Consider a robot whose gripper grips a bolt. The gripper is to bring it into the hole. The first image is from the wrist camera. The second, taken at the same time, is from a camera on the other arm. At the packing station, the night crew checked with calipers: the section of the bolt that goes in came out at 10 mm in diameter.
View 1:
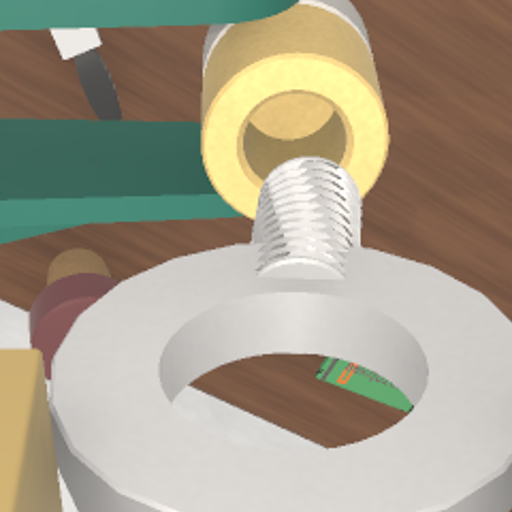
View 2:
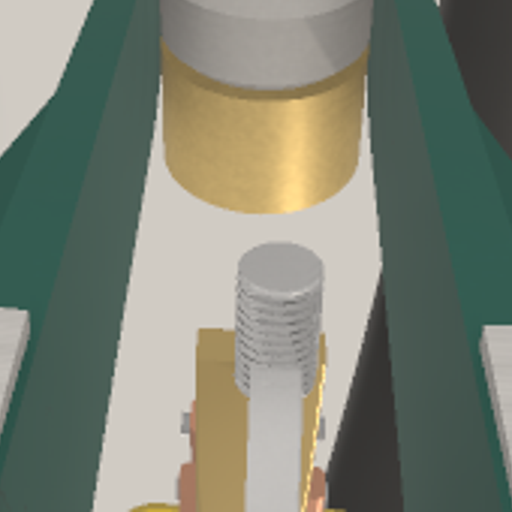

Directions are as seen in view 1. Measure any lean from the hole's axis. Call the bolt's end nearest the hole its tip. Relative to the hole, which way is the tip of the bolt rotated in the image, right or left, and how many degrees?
Right, 6 degrees
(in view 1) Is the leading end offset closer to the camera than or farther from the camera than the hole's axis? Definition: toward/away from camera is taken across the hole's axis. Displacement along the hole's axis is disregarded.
closer
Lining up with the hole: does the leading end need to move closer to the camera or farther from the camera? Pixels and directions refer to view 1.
farther
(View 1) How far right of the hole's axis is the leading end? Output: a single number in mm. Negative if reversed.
0.8
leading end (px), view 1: (309, 201)
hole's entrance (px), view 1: (295, 146)
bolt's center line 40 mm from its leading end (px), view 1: (285, 476)
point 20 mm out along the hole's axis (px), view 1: (305, 242)
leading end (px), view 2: (281, 266)
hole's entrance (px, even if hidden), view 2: (261, 153)
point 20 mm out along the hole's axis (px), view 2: (256, 286)
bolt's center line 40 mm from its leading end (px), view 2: (268, 487)
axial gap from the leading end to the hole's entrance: 17.0 mm
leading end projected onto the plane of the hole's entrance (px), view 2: (287, 150)
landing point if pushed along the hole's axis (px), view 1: (300, 122)
